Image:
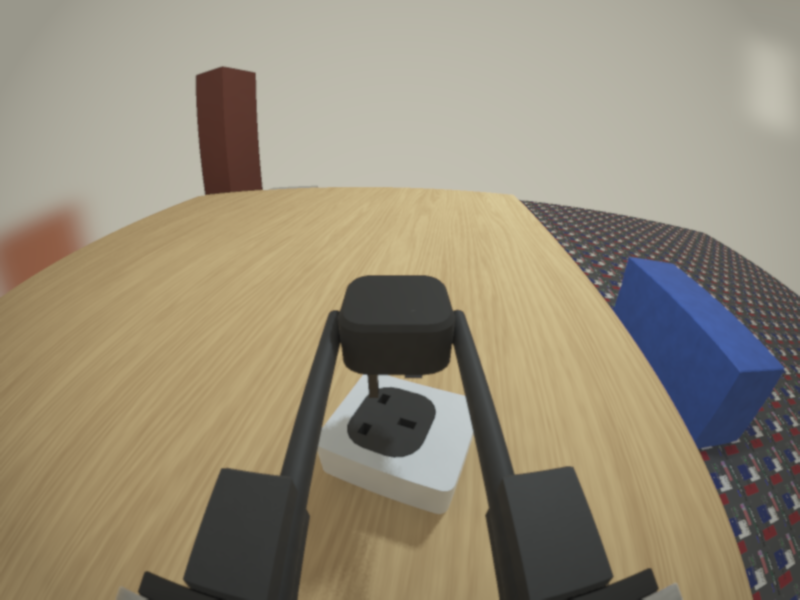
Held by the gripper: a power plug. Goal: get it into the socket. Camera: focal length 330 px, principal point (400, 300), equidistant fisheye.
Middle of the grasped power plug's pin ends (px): (396, 376)
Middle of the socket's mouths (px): (392, 419)
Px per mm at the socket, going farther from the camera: 1.5
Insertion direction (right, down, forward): [0.00, 0.88, 0.48]
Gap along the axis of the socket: 24.6 mm
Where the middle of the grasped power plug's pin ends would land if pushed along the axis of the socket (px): (396, 412)

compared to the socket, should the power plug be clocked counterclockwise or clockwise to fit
clockwise

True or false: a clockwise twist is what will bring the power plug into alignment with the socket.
True

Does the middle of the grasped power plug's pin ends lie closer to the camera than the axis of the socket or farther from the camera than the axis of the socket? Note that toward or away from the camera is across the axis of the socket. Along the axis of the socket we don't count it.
Farther

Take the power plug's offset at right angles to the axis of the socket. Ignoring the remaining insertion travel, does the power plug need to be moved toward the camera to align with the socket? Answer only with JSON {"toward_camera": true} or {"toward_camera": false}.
{"toward_camera": true}

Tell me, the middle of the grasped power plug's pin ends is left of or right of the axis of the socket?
Right

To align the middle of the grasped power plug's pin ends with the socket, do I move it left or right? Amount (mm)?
2.1 mm left
